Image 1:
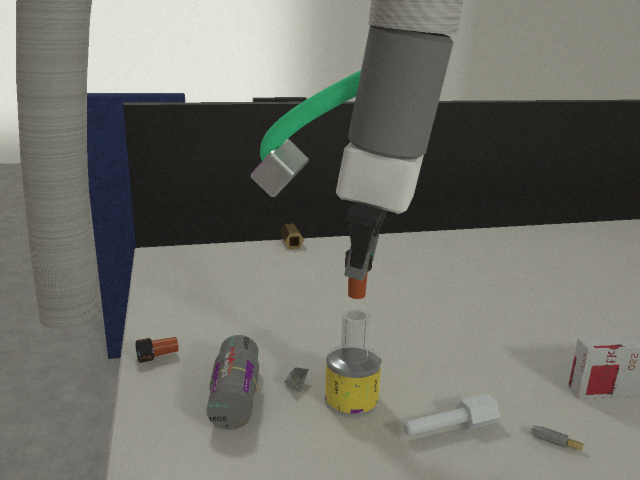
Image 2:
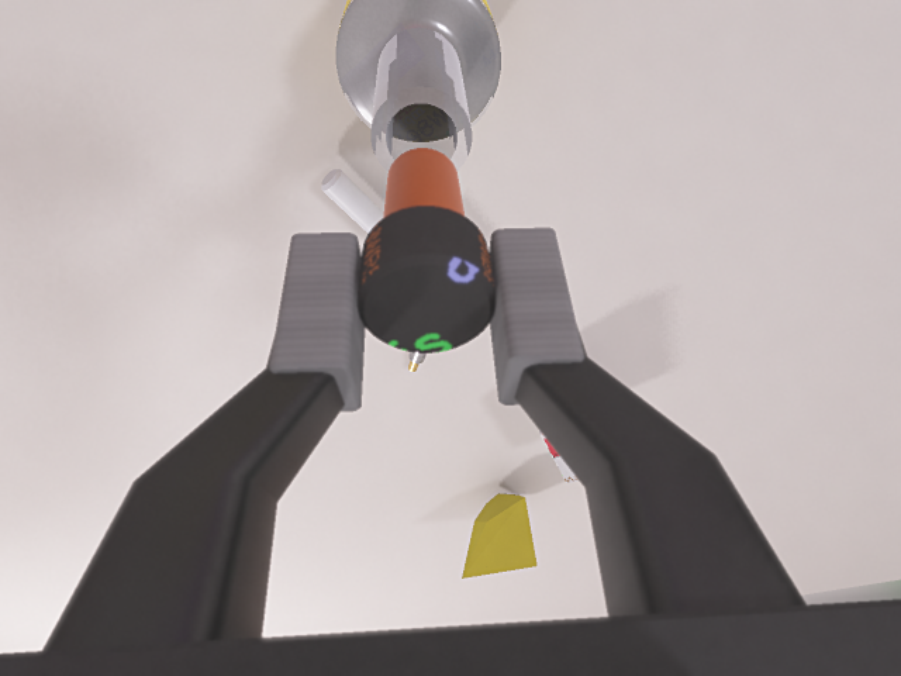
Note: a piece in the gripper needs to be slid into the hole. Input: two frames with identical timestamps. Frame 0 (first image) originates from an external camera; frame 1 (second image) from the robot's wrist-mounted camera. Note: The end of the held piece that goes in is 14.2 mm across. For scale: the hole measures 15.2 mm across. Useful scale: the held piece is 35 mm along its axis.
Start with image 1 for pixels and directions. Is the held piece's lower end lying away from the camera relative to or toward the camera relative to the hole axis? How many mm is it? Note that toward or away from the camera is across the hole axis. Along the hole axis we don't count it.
0 mm
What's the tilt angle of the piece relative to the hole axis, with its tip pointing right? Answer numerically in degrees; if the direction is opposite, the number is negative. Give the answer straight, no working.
0
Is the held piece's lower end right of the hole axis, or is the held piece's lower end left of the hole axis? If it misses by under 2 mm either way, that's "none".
none
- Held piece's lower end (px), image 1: [356, 295]
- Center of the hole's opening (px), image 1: [356, 315]
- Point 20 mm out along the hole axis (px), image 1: [357, 291]
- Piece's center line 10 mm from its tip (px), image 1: [357, 282]
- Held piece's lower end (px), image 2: [423, 181]
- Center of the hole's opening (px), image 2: [421, 139]
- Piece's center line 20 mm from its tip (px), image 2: [425, 248]
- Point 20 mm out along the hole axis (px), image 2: [423, 192]
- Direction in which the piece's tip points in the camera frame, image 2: [-0.05, -0.75, 0.66]
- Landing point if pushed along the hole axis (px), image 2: [421, 137]
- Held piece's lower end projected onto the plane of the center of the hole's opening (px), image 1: [355, 315]
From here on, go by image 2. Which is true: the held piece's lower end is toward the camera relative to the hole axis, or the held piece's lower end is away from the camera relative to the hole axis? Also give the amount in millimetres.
0 mm
